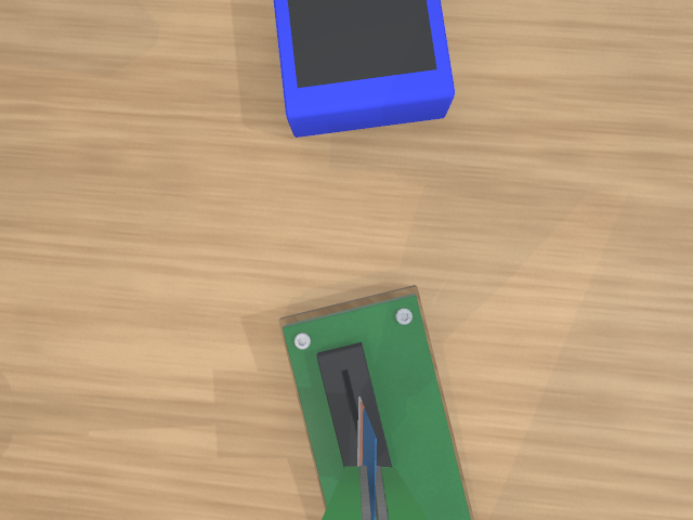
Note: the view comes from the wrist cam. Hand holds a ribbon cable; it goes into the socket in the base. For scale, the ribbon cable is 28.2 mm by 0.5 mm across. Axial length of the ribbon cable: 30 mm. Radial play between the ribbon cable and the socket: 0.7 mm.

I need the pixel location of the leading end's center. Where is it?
(358,443)

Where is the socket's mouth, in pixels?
(355,417)

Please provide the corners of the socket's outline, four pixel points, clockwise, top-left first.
(341,371), (347,370), (369,462), (363,463)

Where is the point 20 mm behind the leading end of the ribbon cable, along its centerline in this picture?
(368,477)

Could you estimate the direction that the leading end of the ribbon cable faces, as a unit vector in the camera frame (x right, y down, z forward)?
[-0.10, 0.00, 1.00]

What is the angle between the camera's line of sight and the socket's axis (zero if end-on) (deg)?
21.1

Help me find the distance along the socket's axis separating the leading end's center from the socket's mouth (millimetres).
3

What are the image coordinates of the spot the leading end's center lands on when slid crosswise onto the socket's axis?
(355,420)

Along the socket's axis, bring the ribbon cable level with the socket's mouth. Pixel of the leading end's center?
(358,439)

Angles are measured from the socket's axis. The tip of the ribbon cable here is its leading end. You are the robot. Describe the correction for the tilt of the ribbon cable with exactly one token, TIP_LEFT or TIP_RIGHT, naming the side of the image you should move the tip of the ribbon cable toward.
TIP_RIGHT

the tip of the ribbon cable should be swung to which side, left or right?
right

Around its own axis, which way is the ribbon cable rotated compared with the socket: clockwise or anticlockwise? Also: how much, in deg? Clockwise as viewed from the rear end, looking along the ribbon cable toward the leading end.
14.9 degrees clockwise

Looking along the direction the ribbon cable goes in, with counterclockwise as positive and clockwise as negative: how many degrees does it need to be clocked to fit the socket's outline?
14.9°

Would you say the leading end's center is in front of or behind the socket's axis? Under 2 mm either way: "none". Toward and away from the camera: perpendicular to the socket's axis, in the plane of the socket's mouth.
behind

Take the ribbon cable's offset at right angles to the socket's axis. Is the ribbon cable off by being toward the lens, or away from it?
Away from the lens, 7 mm.

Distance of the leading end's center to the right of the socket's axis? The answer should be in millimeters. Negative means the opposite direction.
1

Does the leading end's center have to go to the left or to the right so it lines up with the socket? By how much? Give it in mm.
1 mm left
